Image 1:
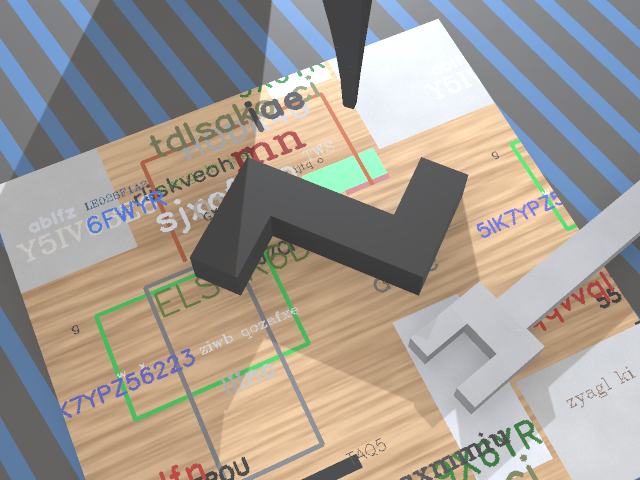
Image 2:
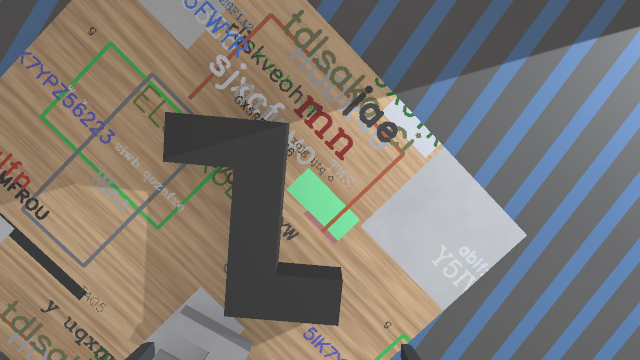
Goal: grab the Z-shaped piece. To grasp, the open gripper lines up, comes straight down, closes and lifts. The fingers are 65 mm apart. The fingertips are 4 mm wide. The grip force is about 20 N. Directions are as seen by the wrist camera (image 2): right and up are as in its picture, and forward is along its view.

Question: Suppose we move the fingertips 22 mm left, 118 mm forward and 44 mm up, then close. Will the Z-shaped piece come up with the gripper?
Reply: Yes.

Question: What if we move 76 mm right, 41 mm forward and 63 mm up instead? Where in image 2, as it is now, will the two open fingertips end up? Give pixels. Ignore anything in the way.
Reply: [410, 129] and [591, 131]
